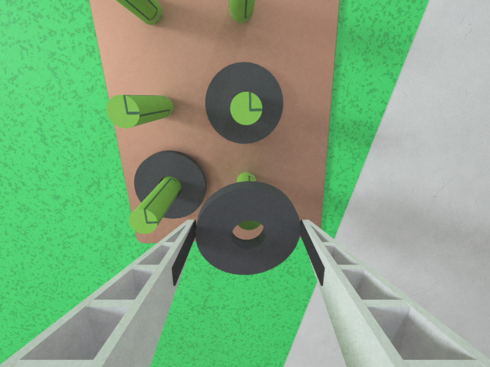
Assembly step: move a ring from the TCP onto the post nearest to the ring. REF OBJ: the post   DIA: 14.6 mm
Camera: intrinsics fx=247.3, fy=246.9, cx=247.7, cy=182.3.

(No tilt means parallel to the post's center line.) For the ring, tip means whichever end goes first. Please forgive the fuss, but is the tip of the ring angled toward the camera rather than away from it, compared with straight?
Yes
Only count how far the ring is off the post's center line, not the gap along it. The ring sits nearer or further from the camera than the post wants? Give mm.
Further, 2 mm.
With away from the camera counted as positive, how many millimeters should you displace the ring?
-2 mm
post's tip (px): (249,218)
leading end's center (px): (247,226)
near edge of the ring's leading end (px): (244,181)
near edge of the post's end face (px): (248,205)
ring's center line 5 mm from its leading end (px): (248,232)
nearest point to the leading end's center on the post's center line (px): (249,222)
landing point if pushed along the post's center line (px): (247,221)
